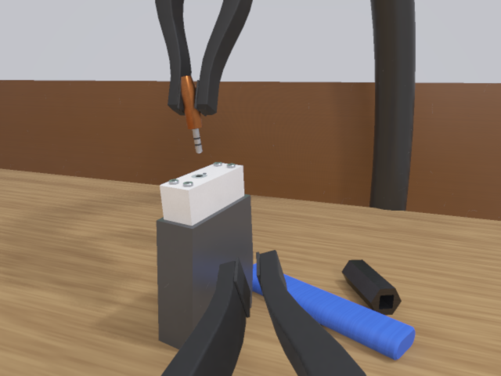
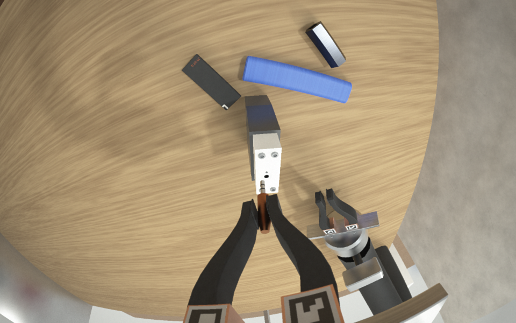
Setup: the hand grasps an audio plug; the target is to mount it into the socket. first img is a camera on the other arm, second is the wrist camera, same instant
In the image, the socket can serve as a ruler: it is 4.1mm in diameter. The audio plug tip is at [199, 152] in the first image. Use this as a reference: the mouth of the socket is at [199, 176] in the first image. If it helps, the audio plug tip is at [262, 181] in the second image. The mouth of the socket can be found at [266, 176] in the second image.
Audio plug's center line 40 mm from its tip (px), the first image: [186, 78]
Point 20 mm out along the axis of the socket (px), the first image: [196, 139]
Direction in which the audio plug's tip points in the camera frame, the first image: [0.13, 0.95, 0.30]
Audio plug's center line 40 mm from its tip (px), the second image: [264, 230]
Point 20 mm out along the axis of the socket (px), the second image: [270, 196]
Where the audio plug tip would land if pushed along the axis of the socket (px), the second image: [260, 170]
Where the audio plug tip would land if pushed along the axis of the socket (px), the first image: [201, 171]

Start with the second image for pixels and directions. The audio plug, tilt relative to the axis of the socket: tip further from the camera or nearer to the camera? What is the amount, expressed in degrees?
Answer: Nearer, 1°

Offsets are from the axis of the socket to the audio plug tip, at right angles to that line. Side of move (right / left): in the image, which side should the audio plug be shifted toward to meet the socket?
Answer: Right

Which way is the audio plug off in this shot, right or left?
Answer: It's off to the left.

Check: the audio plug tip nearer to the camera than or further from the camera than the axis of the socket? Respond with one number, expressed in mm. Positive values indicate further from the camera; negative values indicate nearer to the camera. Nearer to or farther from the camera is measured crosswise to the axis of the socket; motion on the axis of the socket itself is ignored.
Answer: -8

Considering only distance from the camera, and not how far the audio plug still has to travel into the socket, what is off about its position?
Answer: It is too close to the camera
